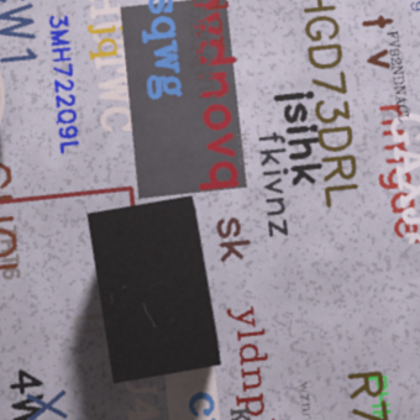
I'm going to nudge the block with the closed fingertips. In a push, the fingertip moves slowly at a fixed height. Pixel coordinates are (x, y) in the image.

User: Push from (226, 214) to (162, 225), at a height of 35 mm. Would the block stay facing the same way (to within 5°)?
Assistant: No
